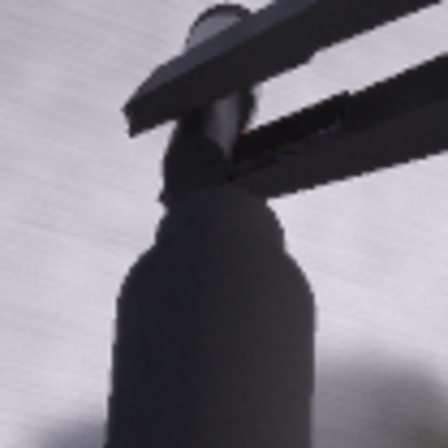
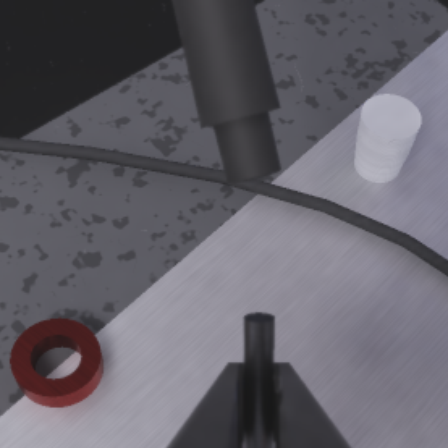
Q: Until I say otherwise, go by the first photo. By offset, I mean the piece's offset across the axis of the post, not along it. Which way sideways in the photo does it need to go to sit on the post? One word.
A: left
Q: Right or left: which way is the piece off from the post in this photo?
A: It's off to the right.
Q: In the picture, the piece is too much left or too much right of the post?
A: Too much right
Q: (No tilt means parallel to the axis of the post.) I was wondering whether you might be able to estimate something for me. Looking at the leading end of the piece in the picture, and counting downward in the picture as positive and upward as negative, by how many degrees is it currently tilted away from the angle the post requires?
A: -14.9°
